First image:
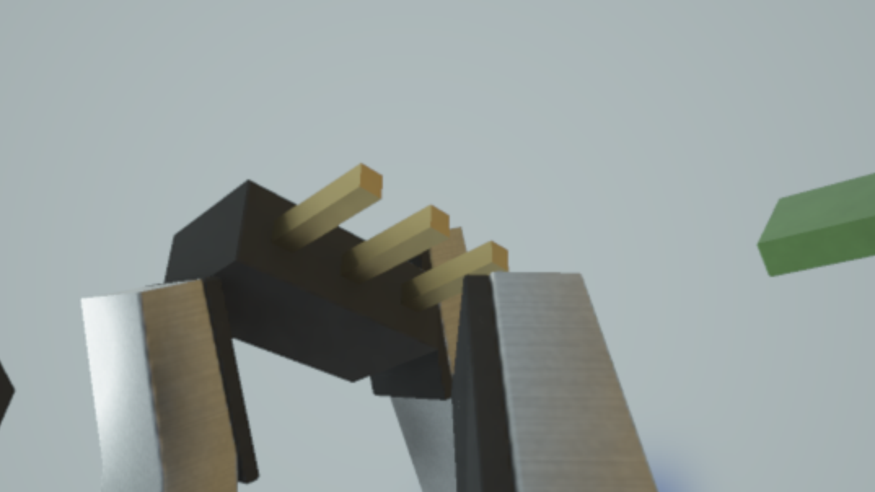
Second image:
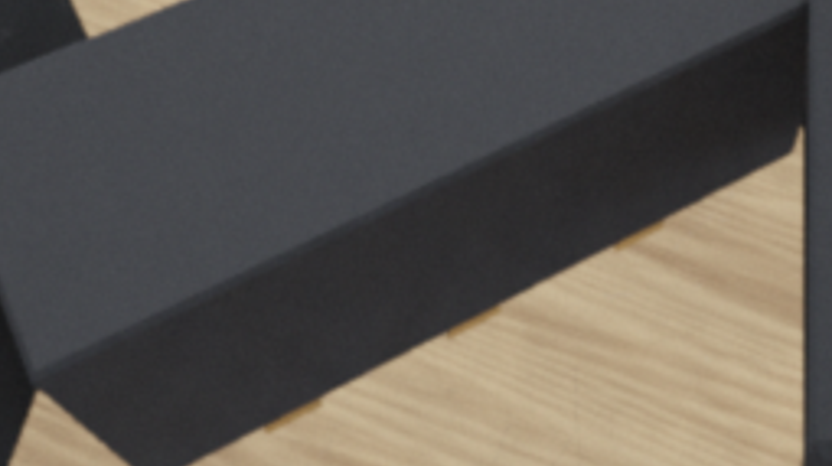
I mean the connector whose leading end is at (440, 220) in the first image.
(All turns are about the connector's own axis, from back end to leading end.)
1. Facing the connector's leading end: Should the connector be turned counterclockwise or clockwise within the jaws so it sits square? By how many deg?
31° counterclockwise
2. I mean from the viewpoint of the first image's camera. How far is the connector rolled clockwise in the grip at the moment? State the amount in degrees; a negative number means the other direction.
31
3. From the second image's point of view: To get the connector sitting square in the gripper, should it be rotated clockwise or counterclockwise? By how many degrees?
31° clockwise
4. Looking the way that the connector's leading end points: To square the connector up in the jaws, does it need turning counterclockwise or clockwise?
Clockwise
